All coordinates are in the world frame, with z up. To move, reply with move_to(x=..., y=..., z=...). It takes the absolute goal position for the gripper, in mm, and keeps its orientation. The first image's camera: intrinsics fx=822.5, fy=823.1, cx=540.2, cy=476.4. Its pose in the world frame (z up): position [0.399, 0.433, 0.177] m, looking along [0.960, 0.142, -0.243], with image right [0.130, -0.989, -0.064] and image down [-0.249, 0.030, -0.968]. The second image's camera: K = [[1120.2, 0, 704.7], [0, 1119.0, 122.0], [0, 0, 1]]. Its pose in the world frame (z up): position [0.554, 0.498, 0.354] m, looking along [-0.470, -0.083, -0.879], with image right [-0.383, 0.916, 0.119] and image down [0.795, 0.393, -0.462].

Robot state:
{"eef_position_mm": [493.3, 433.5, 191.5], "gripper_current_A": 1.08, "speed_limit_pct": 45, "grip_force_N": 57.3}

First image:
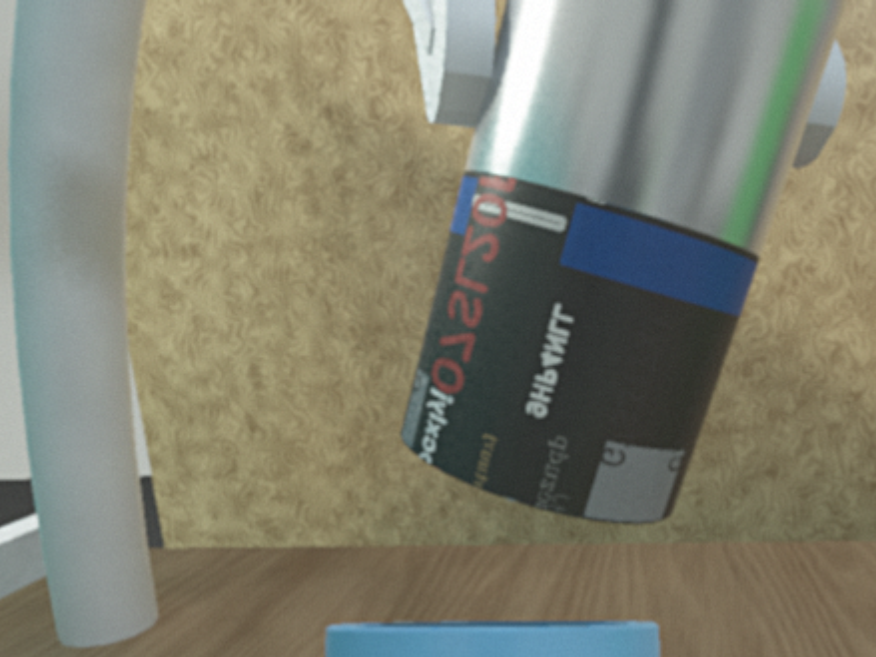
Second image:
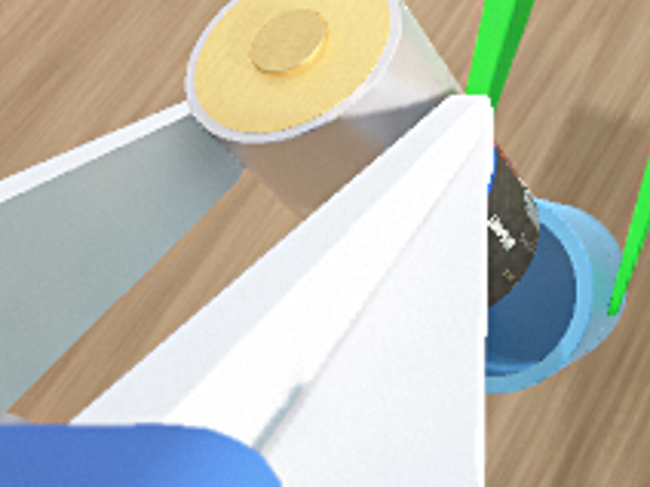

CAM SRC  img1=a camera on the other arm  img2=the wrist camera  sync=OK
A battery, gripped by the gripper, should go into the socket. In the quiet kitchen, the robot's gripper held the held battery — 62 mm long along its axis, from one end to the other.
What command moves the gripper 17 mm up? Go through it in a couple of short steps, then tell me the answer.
Now at [493.3, 433.5, 191.5]
Move by [0.0, 0.0, 17.0]
x: 493.3 + 0.0 = 493.3
y: 433.5 + 0.0 = 433.5
z: 191.5 + 17.0 = 208.5
Answer: move_to(x=493.3, y=433.5, z=208.5)
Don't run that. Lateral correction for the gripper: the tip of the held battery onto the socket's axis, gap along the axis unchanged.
move_to(x=500.5, y=440.3, z=188.4)
